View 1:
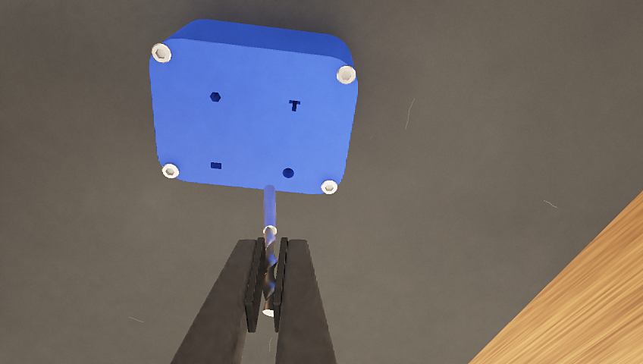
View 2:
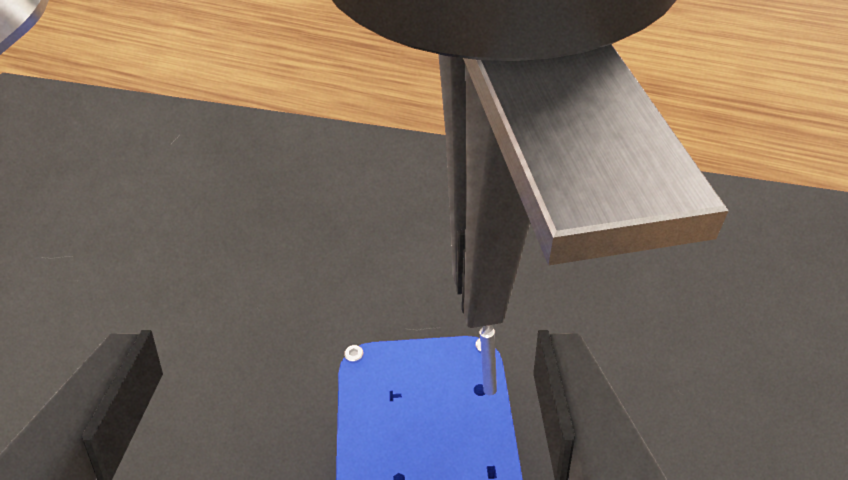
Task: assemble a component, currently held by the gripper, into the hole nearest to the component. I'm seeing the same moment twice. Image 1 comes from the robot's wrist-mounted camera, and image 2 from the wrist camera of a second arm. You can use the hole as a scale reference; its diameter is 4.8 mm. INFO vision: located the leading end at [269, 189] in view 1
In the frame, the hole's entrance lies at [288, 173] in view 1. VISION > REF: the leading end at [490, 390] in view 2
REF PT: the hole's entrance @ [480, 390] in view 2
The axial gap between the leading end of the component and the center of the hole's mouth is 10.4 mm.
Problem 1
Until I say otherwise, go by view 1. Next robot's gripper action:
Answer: Tilt the component's tail end 5.9 degrees left and 4.5 degrees away from the camera, pivoting on its leading end. Move the component 6.4 mm right and 2.6 mm towards the camera. Then guide it straight in.
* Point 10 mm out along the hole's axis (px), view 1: [286, 185]
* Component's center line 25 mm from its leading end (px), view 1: [270, 224]
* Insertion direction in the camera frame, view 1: [0.00, -0.51, 0.86]
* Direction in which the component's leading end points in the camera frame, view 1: [-0.12, -0.46, 0.88]
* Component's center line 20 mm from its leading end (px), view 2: [488, 351]
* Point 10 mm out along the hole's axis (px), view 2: [481, 374]
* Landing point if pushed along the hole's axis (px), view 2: [488, 406]
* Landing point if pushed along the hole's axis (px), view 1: [272, 175]
